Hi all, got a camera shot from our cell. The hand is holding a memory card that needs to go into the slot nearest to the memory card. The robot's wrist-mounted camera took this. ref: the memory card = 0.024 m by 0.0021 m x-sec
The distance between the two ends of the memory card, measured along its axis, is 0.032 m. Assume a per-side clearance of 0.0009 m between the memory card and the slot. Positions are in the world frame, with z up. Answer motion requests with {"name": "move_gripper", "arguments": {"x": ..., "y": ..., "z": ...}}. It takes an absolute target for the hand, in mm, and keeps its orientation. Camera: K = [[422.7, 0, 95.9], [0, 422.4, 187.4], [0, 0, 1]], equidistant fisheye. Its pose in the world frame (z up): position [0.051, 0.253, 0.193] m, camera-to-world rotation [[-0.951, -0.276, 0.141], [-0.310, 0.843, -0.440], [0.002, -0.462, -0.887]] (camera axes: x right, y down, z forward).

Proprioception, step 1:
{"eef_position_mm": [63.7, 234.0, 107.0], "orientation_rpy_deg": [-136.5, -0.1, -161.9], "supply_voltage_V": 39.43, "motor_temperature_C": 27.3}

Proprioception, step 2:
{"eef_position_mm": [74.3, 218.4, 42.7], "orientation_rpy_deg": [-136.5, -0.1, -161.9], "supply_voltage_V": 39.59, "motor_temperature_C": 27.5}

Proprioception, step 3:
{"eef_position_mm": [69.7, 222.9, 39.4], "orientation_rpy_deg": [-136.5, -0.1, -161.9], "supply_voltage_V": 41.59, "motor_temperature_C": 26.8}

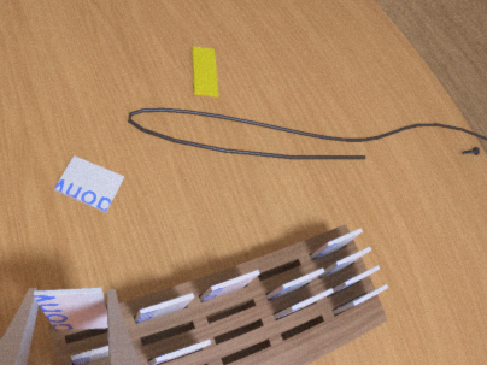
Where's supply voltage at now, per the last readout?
41.59 V

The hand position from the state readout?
[69.7, 222.9, 39.4]
